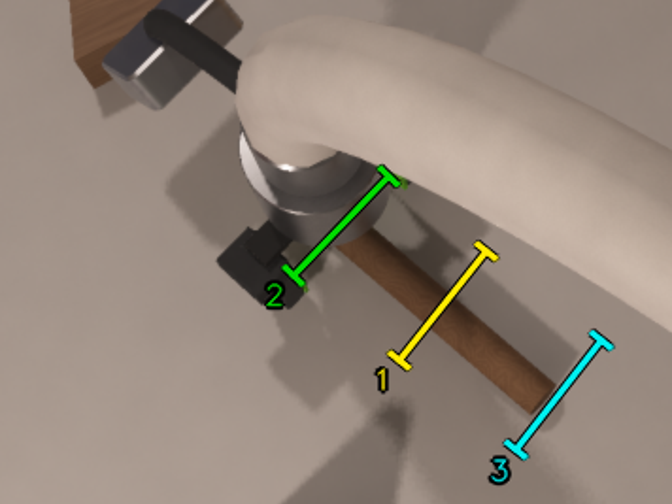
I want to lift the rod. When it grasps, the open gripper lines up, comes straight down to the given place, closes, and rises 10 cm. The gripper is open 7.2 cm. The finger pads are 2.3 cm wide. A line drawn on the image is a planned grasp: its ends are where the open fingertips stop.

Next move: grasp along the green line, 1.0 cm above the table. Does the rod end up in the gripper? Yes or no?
Yes
